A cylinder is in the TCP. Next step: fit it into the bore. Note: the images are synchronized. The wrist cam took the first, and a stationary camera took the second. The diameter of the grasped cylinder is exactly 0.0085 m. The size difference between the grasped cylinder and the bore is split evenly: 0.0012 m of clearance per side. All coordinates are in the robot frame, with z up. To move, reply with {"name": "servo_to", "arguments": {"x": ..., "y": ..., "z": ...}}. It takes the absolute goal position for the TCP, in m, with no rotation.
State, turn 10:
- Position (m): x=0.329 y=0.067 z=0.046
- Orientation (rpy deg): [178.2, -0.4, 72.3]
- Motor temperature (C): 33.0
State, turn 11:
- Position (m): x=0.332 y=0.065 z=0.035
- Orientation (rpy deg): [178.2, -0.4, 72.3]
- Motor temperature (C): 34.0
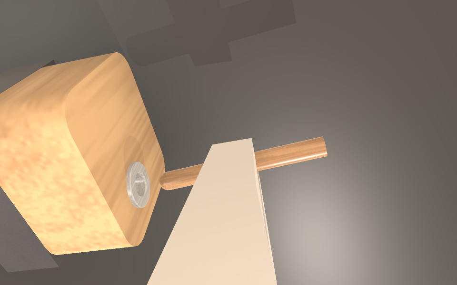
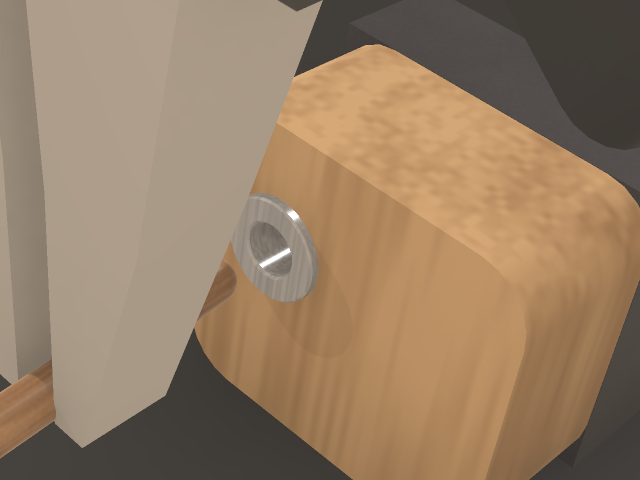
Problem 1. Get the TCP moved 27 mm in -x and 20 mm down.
{"name": "servo_to", "arguments": {"x": 0.305, "y": 0.065, "z": 0.015}}
